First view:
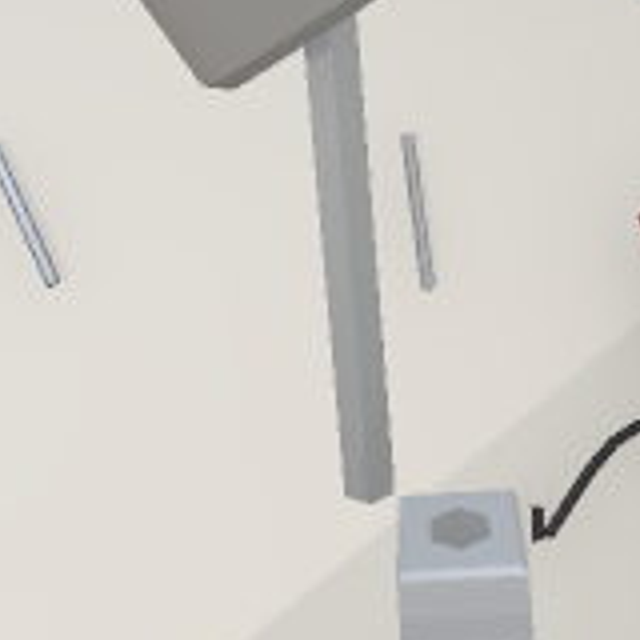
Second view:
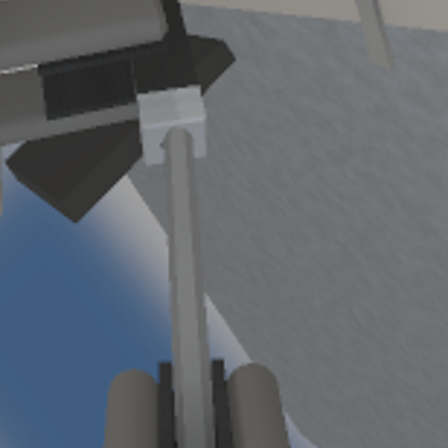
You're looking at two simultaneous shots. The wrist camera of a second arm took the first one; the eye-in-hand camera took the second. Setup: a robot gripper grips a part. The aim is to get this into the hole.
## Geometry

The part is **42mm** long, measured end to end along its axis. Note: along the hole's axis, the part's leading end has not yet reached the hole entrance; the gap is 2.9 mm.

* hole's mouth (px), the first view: (459, 528)
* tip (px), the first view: (369, 487)
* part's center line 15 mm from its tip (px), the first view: (350, 265)
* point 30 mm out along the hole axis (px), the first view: (426, 54)
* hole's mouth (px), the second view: (175, 143)
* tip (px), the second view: (177, 134)
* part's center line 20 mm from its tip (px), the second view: (187, 304)
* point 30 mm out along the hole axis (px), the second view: (225, 407)
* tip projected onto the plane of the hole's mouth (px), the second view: (174, 115)
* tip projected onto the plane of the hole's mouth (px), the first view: (373, 532)
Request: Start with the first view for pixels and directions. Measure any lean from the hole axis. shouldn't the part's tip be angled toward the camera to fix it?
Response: yes
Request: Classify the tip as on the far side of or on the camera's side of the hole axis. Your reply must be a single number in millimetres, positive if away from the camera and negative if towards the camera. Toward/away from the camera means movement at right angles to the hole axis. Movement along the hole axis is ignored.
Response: 0.3
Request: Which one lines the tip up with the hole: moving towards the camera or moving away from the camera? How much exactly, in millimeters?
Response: 0.3 mm towards
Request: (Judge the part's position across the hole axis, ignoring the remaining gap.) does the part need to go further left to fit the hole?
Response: no
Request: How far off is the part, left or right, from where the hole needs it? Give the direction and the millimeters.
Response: 5.4 mm left
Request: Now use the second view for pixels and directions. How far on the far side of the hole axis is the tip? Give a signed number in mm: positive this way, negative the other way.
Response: -5.4
